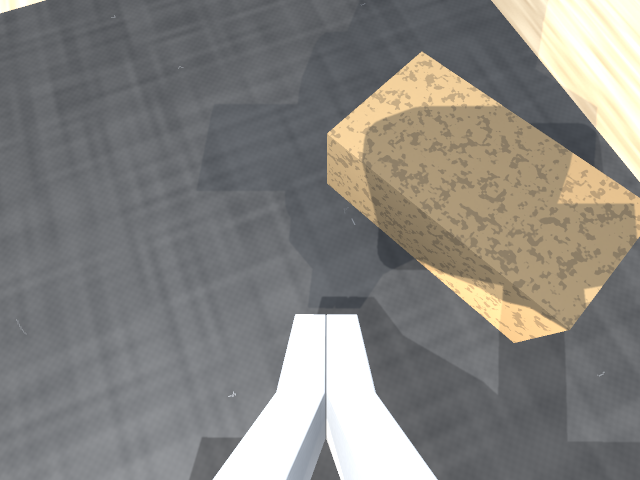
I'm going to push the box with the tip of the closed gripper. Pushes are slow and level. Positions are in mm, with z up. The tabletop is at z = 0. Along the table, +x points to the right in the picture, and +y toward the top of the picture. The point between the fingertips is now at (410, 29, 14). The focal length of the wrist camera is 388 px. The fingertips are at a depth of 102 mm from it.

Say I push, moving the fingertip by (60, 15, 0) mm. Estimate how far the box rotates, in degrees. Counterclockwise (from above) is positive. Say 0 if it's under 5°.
26
